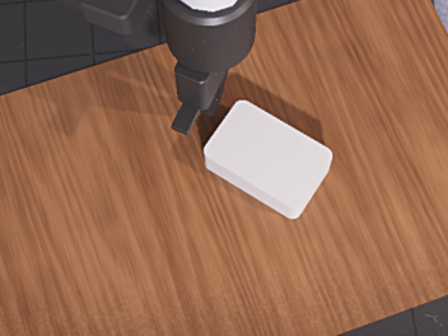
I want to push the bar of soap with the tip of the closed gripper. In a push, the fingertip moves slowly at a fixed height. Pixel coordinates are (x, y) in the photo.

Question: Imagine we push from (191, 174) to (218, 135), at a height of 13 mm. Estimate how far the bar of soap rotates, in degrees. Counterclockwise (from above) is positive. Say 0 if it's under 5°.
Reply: -25
